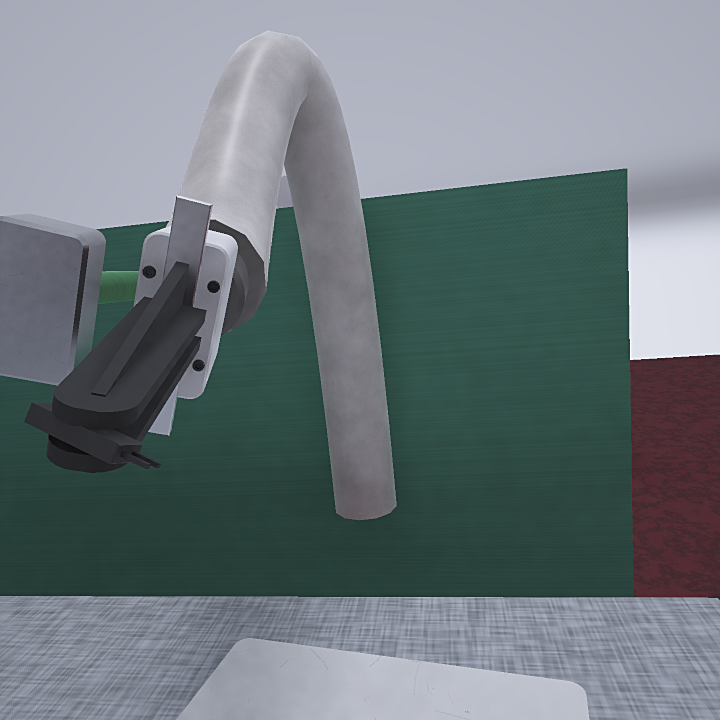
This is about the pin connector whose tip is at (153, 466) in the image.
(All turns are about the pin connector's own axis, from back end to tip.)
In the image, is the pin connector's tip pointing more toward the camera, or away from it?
Toward
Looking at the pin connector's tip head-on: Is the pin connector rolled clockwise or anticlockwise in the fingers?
Clockwise
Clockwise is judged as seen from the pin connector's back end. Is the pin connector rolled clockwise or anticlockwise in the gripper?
Anticlockwise
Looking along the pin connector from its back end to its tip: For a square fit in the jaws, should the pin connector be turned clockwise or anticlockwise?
Clockwise
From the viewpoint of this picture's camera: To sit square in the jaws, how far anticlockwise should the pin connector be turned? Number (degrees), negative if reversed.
18
